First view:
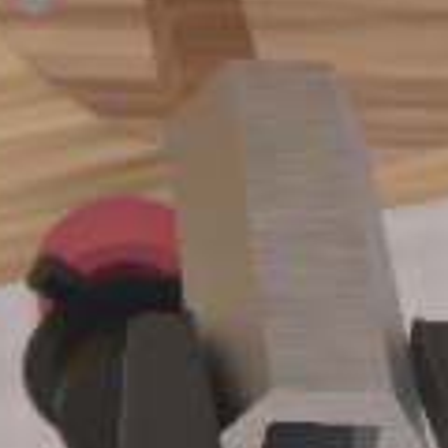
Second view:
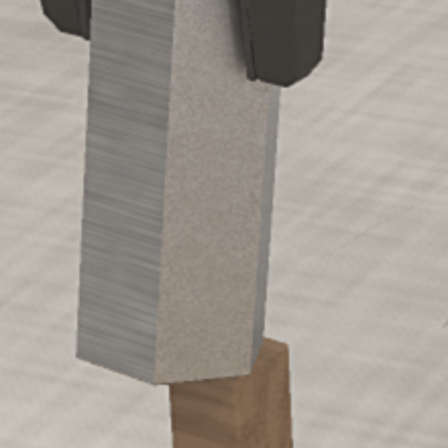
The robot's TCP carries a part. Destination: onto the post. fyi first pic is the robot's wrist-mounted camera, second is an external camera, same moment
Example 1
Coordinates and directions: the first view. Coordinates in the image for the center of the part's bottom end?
(265, 126)

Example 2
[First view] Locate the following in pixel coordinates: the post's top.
(227, 160)

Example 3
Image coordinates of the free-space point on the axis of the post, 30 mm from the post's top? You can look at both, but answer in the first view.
(265, 324)

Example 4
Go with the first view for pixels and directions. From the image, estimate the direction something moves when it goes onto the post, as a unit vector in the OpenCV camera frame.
[0.08, -0.58, 0.81]

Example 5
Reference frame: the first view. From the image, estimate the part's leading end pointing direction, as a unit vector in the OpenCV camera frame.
[0.09, -0.70, 0.71]

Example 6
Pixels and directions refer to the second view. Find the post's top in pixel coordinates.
(227, 351)

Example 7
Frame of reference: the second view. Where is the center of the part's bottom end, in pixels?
(171, 350)

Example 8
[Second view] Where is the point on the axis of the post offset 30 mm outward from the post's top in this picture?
(213, 86)

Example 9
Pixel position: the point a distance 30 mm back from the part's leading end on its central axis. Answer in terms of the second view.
(187, 72)

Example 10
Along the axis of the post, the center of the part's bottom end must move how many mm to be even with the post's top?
1.5 mm

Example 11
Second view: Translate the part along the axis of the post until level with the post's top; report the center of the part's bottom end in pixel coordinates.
(172, 364)

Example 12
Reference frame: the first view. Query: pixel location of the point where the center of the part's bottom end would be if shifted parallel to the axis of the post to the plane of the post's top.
(263, 118)

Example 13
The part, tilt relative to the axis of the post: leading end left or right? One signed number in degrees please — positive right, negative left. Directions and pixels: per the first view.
+4

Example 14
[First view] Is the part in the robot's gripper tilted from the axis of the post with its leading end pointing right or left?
right

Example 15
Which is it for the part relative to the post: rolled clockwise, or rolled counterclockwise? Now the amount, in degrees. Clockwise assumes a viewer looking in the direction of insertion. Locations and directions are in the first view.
0°

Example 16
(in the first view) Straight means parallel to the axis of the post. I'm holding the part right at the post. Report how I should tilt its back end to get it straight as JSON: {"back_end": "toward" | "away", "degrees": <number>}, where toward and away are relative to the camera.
{"back_end": "toward", "degrees": 8}

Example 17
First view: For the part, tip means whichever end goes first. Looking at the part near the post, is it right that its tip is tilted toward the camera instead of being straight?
Yes

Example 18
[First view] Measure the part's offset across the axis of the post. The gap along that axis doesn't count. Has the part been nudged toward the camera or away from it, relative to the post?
Toward it

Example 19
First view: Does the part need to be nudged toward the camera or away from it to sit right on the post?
Away from it

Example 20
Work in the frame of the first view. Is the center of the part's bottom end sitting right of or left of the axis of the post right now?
right

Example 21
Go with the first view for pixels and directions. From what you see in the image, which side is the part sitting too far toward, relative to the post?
The right
